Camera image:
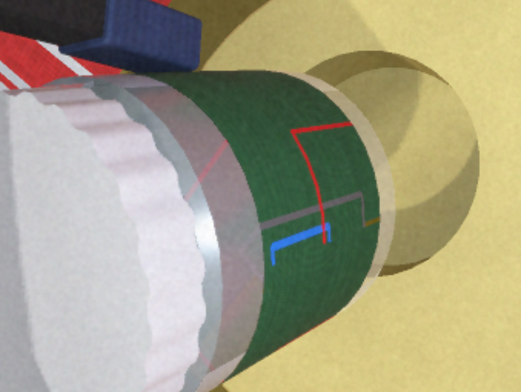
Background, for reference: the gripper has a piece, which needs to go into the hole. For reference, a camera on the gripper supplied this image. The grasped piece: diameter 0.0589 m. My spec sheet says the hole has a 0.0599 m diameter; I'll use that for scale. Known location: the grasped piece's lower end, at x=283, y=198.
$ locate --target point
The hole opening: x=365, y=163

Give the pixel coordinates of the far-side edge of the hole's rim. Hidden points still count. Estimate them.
x=259, y=163
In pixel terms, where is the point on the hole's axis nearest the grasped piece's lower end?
x=338, y=160
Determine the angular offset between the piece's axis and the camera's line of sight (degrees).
33.6
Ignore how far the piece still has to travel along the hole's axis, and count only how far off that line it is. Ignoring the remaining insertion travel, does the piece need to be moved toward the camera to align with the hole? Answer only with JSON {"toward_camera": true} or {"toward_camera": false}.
{"toward_camera": true}
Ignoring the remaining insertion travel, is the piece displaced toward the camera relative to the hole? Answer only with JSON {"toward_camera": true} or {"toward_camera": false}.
{"toward_camera": false}
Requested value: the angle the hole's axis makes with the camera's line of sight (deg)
13.5
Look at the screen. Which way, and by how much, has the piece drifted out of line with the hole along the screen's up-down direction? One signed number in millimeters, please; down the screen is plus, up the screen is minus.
+8.7 mm
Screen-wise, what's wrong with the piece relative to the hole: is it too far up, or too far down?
It's too far down on the screen.
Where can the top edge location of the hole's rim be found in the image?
x=368, y=50
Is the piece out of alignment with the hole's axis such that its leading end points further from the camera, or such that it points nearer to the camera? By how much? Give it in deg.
13.0 degrees nearer
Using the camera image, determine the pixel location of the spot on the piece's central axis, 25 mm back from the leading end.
x=219, y=216
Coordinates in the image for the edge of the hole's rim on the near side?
x=479, y=165
